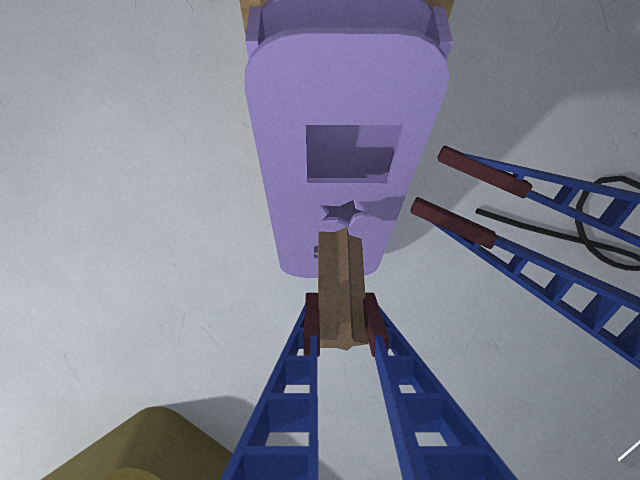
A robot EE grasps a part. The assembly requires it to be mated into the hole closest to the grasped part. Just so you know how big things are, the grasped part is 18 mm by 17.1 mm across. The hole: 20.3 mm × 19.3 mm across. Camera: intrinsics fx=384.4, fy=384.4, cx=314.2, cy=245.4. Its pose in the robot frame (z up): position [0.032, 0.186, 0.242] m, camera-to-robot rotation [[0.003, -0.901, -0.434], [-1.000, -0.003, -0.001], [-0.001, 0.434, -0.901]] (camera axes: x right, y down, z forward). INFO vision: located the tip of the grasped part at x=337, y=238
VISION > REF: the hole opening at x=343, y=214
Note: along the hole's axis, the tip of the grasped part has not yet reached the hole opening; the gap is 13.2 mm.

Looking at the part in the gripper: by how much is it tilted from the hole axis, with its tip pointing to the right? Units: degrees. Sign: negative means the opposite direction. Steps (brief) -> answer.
Tip at x=337, y=238
30 mm back along its center line: x=339, y=311
If it were straight, that would be at x=339, y=313
The difference has a component of 0.1 px to the right
At about 2.81 px/mm, that's 0.1 / 2.81 = 0.0 mm
Its tail end leans asin(0.0 / 30) = 0° that way
=> 0
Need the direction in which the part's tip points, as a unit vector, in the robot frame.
[0.57, 0.00, -0.82]
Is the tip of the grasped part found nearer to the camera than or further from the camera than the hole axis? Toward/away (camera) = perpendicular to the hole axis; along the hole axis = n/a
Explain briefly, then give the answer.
Tip at x=337, y=238, hole at x=343, y=214
Gap along the axis ≈ 13.2 mm
Pushed straight in, it lands at x=336, y=209
Its miss has a component of 4.8 px nearer to the camera
Scale that way ≈ 1.26 px/mm
Offset = 4.8 / 1.26 = 3.8 mm
=> nearer
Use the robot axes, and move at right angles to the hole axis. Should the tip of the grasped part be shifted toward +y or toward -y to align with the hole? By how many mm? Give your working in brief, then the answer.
Move to the right ≈ 2.5 mm, along [0.06, -1.00, 0.05]
Move further from the camera ≈ 3.8 mm, along [-0.79, -0.08, -0.61]
y: 2.5 × -1.0 + 3.8 × -0.08 = -2.8 mm
=> 2.8 mm -y
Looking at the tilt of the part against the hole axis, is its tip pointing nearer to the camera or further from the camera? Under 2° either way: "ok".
further
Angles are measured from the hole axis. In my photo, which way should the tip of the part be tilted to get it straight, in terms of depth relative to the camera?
Toward the camera
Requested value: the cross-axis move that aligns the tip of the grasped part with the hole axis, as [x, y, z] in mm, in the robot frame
[-2.8, -2.8, -2.2]
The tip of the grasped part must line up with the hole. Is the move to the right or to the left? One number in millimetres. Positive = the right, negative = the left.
2.5
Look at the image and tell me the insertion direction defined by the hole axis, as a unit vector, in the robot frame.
[0.62, 0.00, -0.79]
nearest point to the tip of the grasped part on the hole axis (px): x=344, y=242
